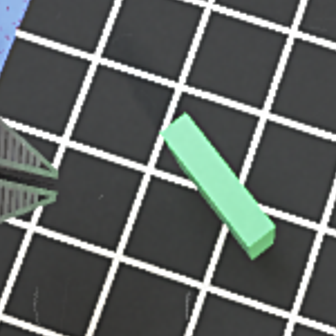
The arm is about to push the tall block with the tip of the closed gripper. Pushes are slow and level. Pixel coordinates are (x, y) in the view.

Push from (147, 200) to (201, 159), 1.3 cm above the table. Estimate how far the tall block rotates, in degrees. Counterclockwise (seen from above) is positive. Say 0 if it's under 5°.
-24

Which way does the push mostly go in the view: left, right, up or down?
right
